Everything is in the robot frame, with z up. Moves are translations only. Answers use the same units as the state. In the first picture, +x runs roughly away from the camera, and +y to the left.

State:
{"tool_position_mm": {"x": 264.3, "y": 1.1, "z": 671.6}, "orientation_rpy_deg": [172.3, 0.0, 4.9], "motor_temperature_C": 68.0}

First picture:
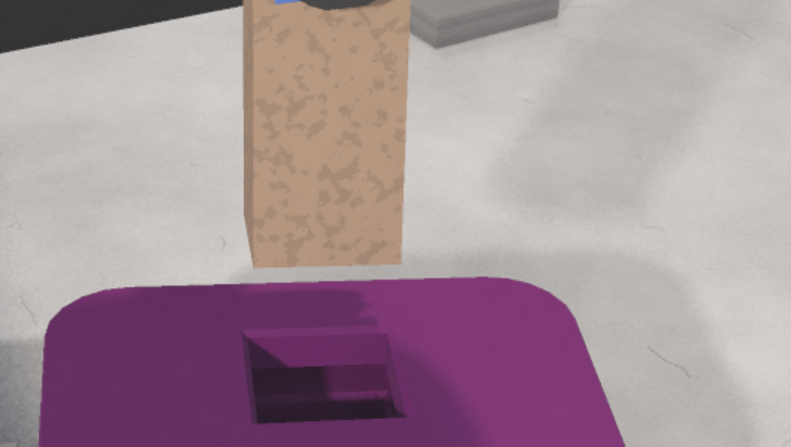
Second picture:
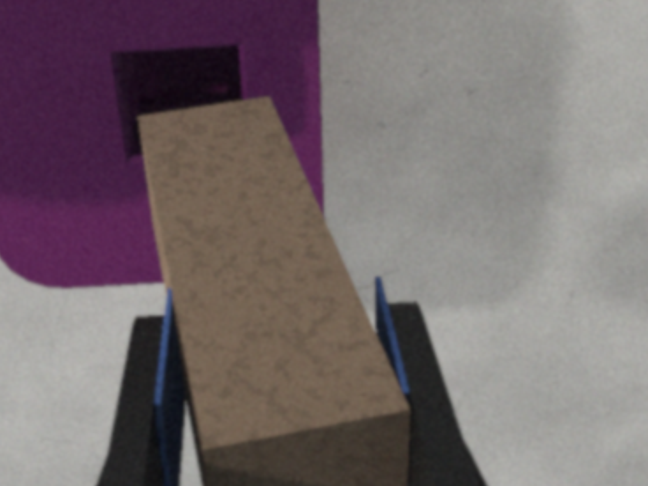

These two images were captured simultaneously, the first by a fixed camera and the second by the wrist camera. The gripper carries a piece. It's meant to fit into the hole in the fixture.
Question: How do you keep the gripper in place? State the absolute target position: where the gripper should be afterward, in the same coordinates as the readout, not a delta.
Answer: {"x": 264.3, "y": 1.1, "z": 671.6}
